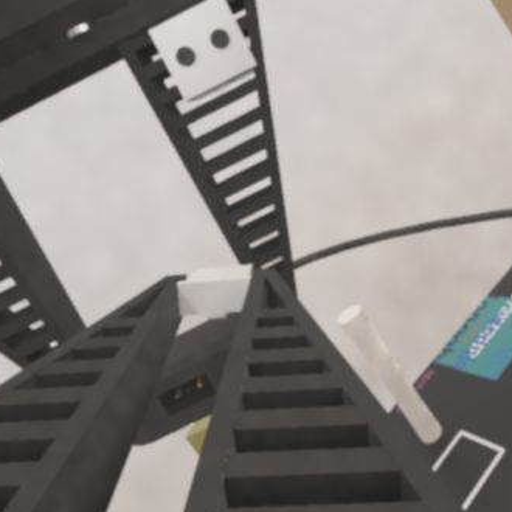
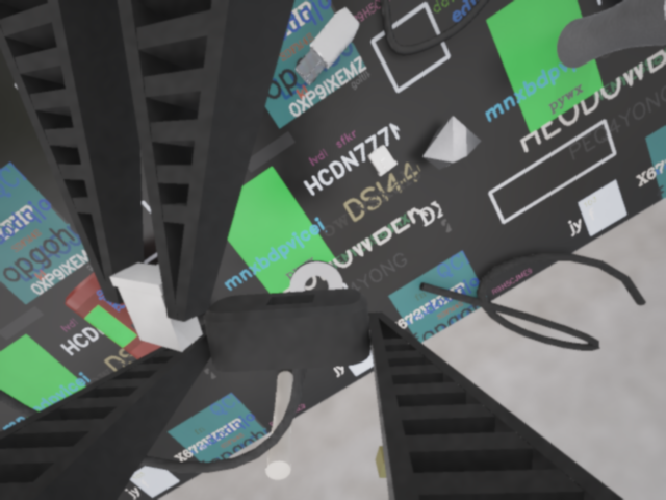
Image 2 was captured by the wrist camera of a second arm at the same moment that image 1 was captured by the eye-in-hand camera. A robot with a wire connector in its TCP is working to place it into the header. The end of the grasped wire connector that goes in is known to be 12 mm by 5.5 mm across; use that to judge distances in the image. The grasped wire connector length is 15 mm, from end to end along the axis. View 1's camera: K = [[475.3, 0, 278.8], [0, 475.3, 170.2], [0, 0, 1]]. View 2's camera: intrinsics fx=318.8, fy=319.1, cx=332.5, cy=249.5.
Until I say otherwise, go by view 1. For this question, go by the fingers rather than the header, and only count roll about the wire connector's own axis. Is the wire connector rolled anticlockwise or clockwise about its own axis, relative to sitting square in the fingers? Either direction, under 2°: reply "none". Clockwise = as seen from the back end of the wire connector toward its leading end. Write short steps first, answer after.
Across its leading end, its midline runs from (199, 281) to (254, 276)
Square in the fingers, that would run from (199, 280) to (254, 276)
So it's rolled about 0°
Answer: none
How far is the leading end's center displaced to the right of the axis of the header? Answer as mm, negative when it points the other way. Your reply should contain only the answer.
3.3
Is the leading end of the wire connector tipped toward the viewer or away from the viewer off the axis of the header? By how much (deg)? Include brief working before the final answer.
Leading end at (226, 278)
10 mm back along its center line: (219, 290)
If it were straight, that would be at (223, 298)
The difference has a component of 7.0 px toward the viewer
At about 4.79 px/mm, that's 7.0 / 4.79 = 1.5 mm
Its back end leans asin(1.5 / 10) = 9° that way, so its leading end points away from the viewer
Answer: 9° away
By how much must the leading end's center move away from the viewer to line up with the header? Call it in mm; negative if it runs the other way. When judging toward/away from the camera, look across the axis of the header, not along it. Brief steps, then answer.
View 1: leading end at (226, 278), header at (187, 394)
View 2: leading end at (171, 338), header at (291, 299)
Let g be the gap along the axis, d the offset away from view 1's camera, and s the offset to the right in view 1
s ≈ 3.3 mm
In view 1 it looks -23.8 mm out along the axis: 0.57 g + 0.82 d - 0.02 s = -23.8
In view 2 it looks -4.3 mm out along the axis: 0.93 g + 0.22 d + 0.28 s = -4.3
Solving: g = 1.5 mm, d = -30.0 mm
Answer: 30.0
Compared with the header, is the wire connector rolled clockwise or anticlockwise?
Clockwise
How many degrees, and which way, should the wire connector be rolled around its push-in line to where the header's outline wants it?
22° counterclockwise.
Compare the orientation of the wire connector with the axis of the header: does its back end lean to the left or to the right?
Left
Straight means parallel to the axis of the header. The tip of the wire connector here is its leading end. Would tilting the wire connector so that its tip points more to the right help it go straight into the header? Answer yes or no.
no
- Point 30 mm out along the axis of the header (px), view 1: (160, 506)
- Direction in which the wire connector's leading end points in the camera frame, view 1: [0.04, 0.01, 1.00]
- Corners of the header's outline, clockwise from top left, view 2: (271, 297), (315, 294), (312, 302), (266, 305)
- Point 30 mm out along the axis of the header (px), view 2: (277, 187)
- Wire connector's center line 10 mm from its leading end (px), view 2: (156, 297)
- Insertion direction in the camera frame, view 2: [0.09, 0.97, 0.23]
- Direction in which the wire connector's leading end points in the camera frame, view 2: [0.10, 0.91, 0.40]
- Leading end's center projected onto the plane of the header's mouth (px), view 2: (173, 344)
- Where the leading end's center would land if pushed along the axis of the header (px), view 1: (227, 276)
